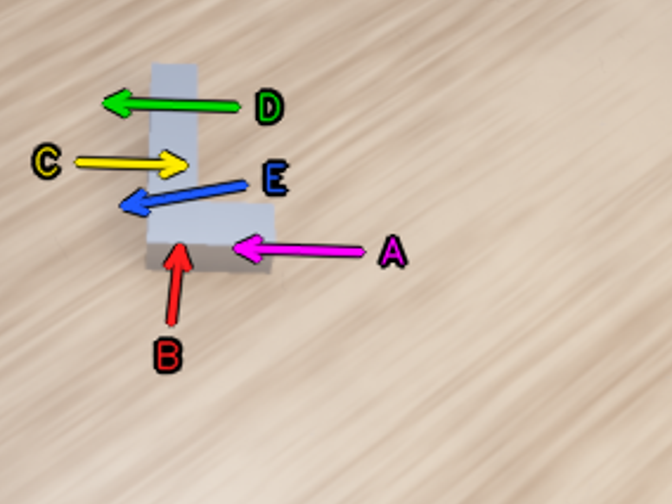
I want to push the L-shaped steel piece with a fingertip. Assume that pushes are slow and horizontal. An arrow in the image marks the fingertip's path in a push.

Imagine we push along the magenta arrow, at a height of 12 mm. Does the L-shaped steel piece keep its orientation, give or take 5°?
No.
